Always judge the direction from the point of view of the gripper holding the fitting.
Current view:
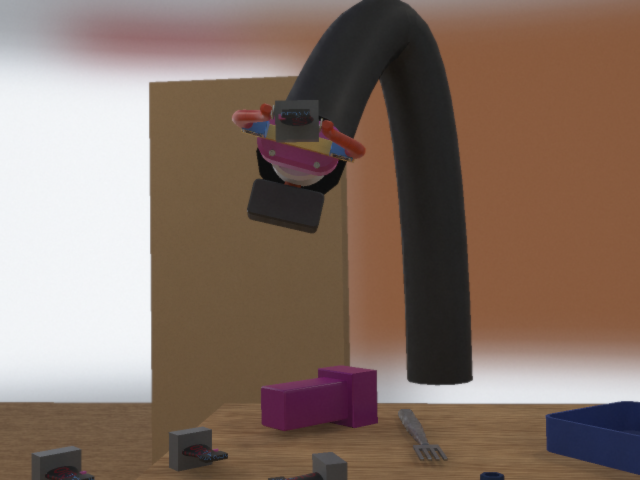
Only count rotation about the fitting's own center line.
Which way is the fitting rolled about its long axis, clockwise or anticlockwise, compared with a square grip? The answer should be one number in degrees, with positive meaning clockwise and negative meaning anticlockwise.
16.3
